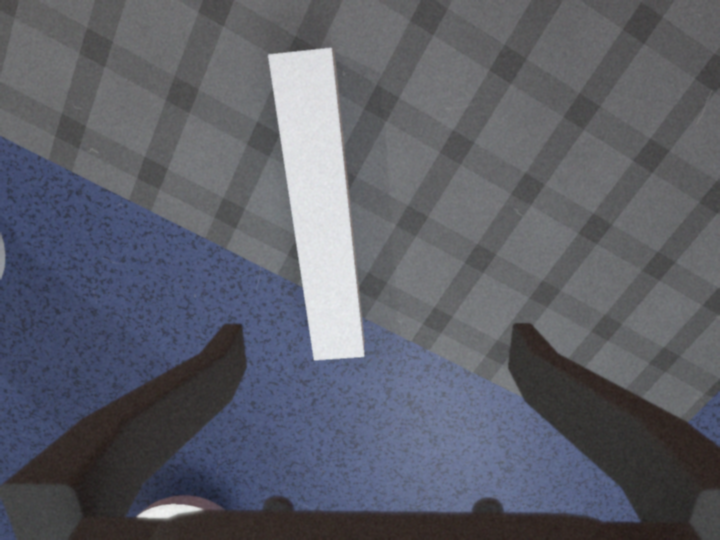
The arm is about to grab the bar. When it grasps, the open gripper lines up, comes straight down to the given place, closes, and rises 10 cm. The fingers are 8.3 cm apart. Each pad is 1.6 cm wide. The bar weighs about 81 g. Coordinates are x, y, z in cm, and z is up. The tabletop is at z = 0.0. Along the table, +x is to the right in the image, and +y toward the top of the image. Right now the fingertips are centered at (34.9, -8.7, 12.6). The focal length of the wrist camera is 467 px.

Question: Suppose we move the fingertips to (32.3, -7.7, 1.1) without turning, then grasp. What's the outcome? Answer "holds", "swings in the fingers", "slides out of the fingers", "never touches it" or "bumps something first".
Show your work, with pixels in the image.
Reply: Open fingertips: (247, 218) and (402, 217)
Their height above the table: 1.1 cm
Way in: clear.
The fingers overlap it by 0.8 cm from their tips.
Width at the pads: 2.9 cm
Once gripped, the pads press on it about 5° from head-on.
Weight: about 81 g
Center of mass: (323, 218), 0.1 cm horizontally from the middle of where it's gripped
The pads can hold that.
Answer: holds
